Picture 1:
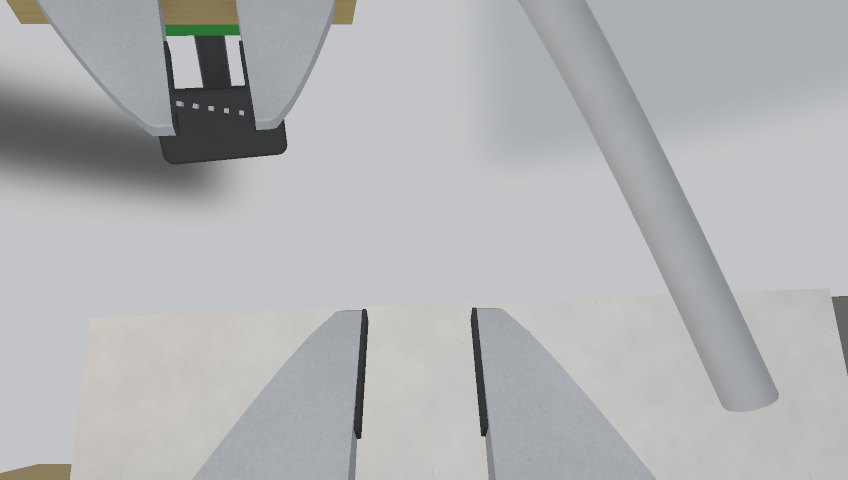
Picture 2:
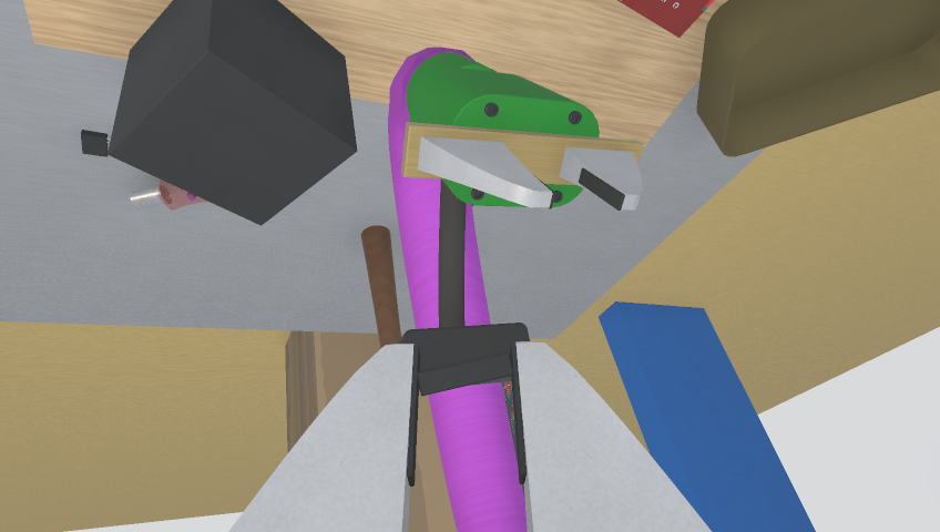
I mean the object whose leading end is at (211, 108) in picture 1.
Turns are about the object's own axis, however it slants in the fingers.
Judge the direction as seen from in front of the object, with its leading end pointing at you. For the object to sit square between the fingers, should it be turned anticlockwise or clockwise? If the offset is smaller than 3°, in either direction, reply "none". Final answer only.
anticlockwise
